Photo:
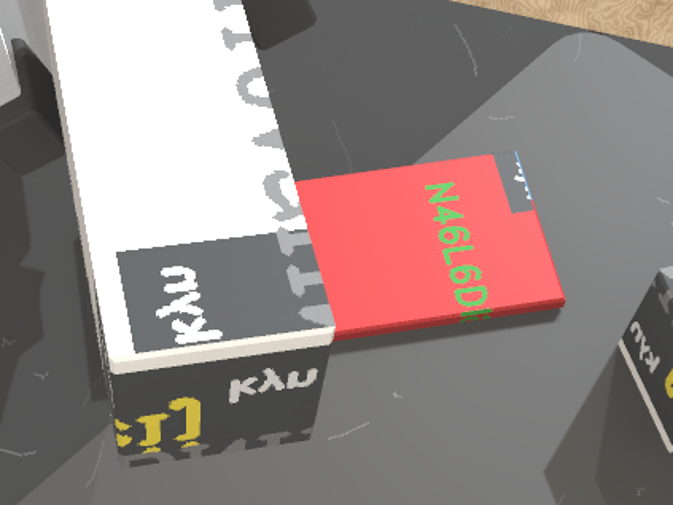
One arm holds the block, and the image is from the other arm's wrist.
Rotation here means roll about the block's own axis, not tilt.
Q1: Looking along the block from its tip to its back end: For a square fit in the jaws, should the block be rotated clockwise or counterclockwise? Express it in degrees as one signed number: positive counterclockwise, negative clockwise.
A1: 26

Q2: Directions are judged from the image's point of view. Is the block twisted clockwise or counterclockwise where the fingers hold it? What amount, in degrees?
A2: clockwise, 26°

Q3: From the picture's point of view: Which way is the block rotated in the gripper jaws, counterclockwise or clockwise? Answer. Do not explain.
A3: clockwise

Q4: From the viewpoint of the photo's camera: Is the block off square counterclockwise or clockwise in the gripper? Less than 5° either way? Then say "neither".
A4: clockwise
